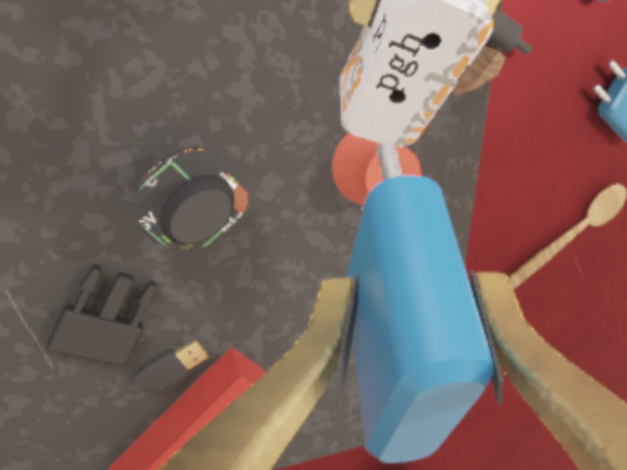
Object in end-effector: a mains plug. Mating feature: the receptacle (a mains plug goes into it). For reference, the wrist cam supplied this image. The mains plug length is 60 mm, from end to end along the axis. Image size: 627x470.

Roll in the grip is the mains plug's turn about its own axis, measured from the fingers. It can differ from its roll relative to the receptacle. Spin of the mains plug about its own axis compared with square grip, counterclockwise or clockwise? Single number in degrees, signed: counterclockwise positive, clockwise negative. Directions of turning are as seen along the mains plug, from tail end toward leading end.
-16
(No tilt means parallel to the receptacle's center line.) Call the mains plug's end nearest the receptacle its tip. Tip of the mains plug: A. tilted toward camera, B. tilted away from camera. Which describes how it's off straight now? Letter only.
B
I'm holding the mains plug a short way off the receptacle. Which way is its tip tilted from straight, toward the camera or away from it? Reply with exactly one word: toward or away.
away
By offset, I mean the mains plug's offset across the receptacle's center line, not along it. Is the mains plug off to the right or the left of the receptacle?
It's off to the left.
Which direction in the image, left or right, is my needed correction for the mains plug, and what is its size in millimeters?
Right, 12 mm
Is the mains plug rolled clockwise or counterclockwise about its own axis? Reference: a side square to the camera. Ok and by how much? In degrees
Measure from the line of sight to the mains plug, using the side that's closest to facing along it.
Clockwise, 19°
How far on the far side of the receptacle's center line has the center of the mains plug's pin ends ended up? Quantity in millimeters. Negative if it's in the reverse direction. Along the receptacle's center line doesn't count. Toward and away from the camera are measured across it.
7
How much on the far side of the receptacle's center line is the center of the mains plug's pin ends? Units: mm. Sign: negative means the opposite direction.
7
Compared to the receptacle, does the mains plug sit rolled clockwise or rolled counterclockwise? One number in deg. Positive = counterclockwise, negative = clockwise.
12
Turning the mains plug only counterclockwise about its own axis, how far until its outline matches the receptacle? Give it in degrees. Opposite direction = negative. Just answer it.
-12
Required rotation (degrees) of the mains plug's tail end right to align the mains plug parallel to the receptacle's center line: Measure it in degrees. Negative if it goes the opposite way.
-5
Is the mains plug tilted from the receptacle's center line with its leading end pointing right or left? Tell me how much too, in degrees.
Left, 5°
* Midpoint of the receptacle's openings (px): (413, 70)
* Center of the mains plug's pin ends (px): (377, 178)
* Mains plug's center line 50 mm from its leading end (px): (415, 371)
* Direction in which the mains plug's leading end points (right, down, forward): [-0.18, -0.77, 0.61]
